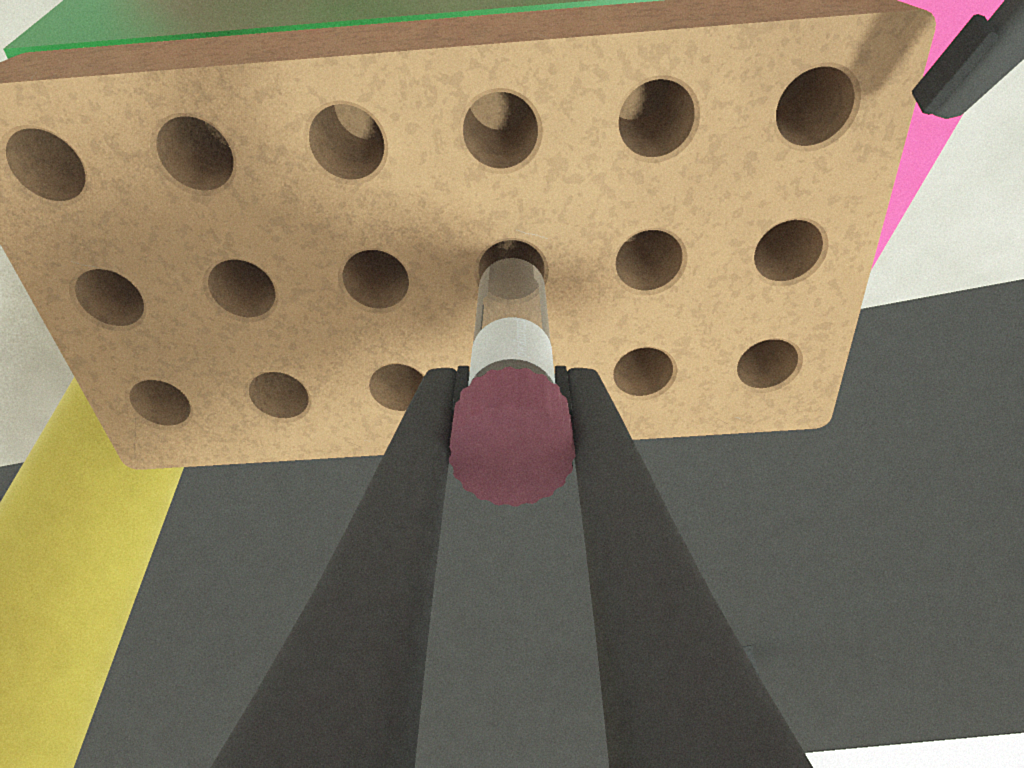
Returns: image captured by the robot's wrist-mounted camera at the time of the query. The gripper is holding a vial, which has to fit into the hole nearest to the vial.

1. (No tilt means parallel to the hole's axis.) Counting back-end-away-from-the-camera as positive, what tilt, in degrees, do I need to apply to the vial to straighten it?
6 degrees
